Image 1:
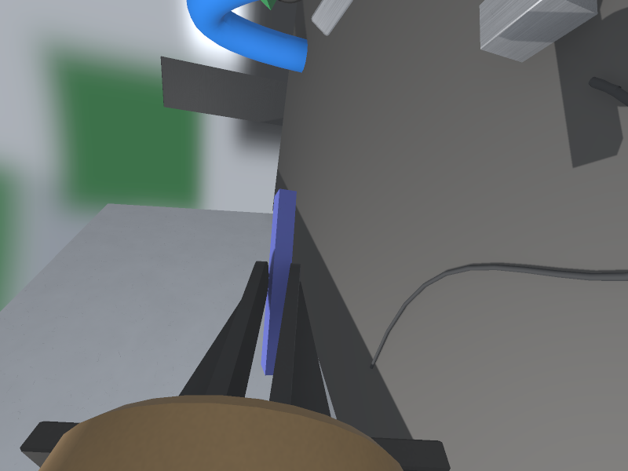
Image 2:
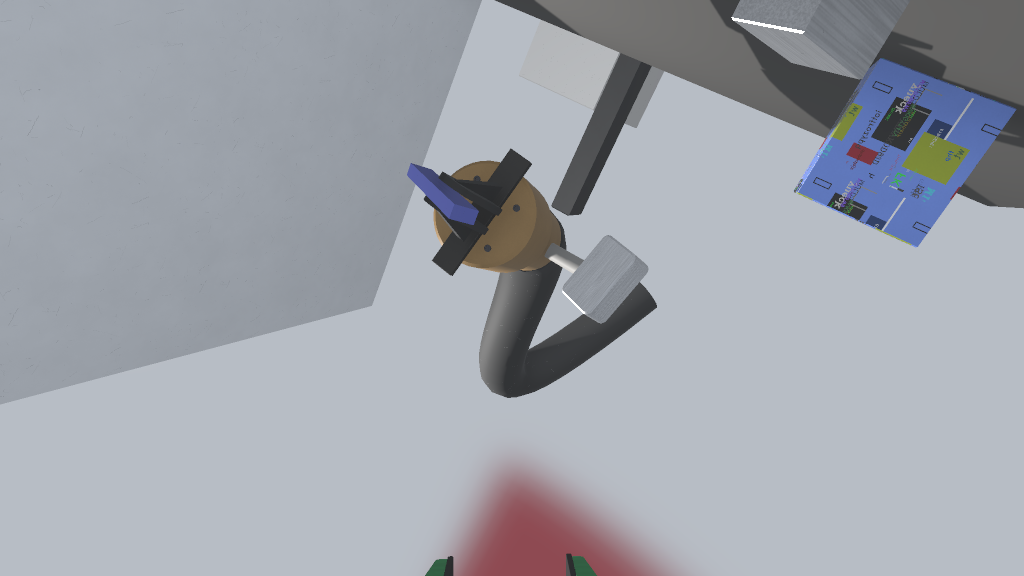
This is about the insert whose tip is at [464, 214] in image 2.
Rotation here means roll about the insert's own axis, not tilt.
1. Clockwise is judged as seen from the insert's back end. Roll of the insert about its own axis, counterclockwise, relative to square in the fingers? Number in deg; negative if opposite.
-16
